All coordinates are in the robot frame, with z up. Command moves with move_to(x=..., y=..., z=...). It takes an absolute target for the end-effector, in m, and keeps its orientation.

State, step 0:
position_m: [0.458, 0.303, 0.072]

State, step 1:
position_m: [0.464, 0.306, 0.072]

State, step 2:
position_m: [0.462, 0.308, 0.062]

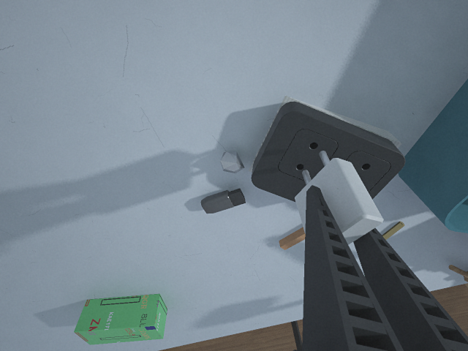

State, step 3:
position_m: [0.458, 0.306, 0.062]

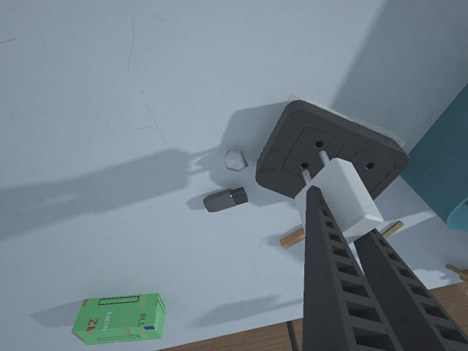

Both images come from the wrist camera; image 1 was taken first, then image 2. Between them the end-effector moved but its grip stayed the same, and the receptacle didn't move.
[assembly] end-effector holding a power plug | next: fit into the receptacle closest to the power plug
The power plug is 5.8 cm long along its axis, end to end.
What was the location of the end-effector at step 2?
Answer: [0.462, 0.308, 0.062]
